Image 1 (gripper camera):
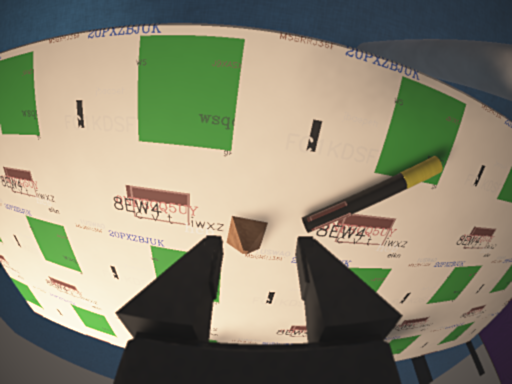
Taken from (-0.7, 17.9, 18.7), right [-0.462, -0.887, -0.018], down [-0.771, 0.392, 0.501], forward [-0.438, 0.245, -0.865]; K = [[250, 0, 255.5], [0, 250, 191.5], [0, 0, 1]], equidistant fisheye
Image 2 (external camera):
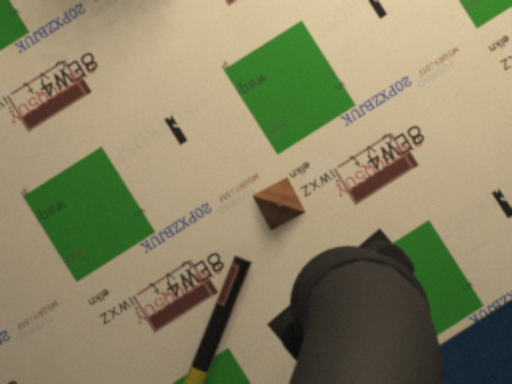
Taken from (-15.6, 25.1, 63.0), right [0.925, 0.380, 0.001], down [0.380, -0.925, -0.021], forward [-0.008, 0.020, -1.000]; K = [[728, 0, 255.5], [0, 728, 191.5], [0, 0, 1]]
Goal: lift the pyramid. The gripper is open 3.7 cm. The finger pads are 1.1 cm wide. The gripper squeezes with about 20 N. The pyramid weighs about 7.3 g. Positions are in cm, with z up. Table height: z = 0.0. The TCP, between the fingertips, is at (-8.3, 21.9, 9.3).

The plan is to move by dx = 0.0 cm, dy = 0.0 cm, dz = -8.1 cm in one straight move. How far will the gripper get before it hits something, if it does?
All the way

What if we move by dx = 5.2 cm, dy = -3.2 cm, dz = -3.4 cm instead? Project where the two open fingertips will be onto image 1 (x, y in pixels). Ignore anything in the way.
(232, 109) and (304, 110)

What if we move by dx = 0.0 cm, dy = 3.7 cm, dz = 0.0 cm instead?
(169, 264) and (232, 268)

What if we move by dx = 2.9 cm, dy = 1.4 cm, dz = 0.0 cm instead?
(168, 212) and (244, 213)

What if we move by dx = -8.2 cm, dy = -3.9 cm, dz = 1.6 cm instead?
(343, 323) and (393, 316)
